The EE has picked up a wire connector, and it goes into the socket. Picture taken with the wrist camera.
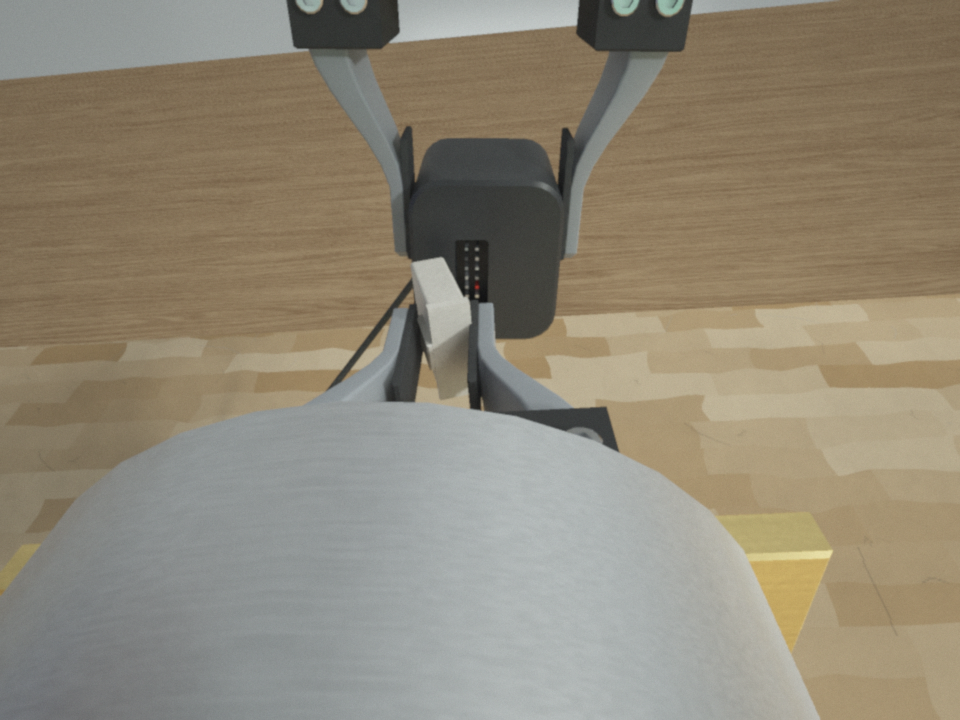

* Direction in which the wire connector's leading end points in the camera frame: [-0.26, -0.55, 0.79]
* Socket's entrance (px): (471, 280)
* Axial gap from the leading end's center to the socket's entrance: 8.5 mm
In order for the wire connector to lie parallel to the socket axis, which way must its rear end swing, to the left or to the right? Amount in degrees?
Left, 15°
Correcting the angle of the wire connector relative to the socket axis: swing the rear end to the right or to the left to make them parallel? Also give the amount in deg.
Left, 15°
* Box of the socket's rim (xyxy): [454, 239, 488, 318]
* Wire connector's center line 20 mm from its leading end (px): (451, 347)
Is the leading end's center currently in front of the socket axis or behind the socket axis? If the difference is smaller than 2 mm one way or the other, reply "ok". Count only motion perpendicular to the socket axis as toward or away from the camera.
ok
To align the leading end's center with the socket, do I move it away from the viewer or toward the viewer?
Toward
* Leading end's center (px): (432, 300)
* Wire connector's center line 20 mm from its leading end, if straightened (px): (424, 348)
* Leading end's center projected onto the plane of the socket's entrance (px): (434, 282)
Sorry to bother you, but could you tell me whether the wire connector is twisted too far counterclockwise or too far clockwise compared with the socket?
Counterclockwise
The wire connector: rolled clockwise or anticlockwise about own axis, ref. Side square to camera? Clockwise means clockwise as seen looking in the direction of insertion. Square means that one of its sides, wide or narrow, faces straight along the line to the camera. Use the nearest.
Clockwise
